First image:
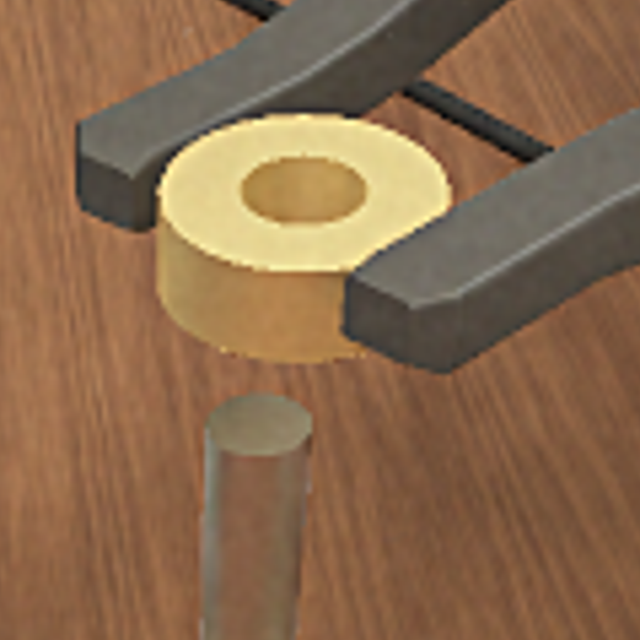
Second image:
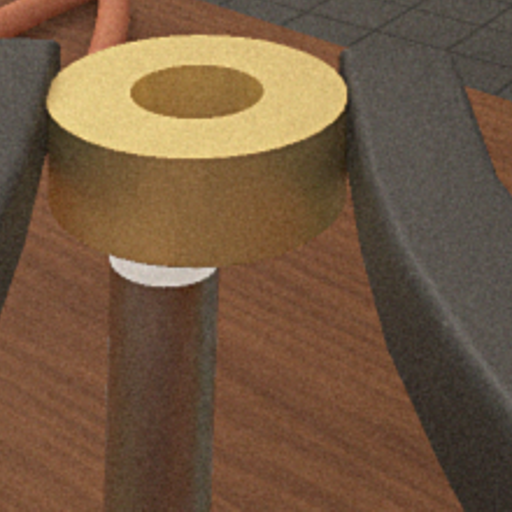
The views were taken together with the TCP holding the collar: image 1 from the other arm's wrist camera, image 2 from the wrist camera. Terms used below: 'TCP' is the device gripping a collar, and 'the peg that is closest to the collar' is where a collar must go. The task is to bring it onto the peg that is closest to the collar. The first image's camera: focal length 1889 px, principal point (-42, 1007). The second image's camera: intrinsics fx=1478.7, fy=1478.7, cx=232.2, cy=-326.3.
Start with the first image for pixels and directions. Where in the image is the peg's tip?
(258, 424)

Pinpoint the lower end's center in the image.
(295, 283)

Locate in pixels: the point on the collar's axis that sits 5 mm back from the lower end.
(300, 217)

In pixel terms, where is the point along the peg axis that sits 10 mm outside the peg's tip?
(265, 297)

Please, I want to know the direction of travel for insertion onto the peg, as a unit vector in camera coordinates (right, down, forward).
[0.08, 0.63, 0.77]

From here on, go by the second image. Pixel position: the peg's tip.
(165, 256)

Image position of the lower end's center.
(197, 192)

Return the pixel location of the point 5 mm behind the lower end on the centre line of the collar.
(197, 120)

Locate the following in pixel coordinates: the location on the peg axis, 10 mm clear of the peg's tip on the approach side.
(169, 121)

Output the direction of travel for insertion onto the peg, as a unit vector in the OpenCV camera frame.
[-0.04, 0.99, 0.14]

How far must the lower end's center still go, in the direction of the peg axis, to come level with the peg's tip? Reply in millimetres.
7.7 mm

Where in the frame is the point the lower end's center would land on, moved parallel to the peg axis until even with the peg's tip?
(193, 301)

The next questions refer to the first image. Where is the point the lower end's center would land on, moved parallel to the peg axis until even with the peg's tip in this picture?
(289, 379)

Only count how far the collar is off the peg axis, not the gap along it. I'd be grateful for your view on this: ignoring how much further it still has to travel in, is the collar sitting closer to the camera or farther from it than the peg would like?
farther

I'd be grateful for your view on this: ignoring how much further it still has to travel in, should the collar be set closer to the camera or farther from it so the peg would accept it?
closer

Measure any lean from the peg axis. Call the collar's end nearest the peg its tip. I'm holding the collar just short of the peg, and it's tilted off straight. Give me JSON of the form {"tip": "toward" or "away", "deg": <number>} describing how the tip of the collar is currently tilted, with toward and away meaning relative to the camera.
{"tip": "away", "deg": 2}

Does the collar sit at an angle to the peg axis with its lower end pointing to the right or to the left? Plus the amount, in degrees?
Left, 1°
